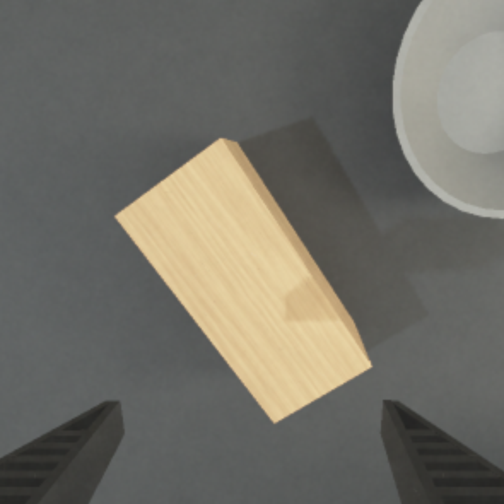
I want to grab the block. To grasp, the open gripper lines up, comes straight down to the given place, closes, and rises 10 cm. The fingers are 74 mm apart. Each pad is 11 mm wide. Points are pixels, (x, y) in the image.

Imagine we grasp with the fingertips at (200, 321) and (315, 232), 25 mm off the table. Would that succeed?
Yes
